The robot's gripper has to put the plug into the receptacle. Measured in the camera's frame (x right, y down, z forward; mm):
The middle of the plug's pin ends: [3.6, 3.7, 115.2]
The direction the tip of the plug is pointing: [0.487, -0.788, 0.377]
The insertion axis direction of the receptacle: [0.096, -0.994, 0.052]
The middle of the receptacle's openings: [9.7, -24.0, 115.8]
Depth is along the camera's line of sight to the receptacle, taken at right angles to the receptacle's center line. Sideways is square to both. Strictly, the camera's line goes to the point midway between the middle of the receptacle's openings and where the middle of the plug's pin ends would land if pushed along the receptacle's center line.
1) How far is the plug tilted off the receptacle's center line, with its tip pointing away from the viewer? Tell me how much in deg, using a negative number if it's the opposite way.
23
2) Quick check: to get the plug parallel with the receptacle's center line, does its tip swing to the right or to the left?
left
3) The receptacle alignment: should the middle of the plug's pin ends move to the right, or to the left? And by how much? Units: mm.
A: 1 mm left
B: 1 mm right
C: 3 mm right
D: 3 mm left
C
